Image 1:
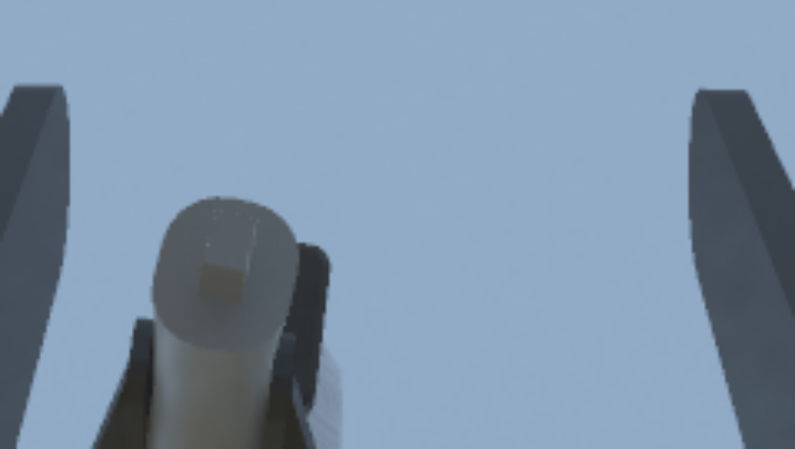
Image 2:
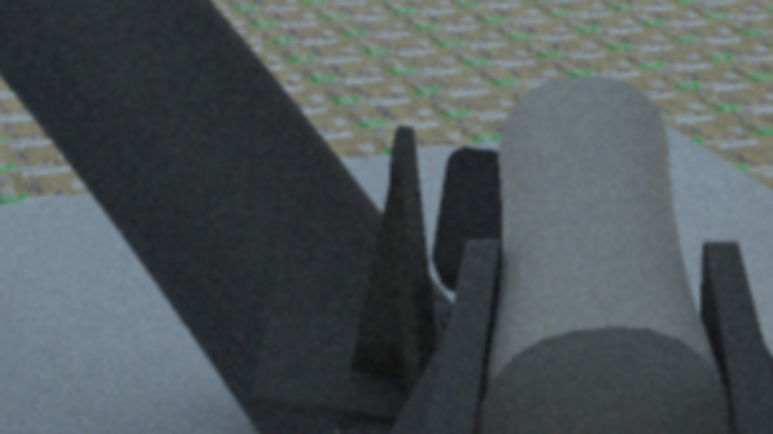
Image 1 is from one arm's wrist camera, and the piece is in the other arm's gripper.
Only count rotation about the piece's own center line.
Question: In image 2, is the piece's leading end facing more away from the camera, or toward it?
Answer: away
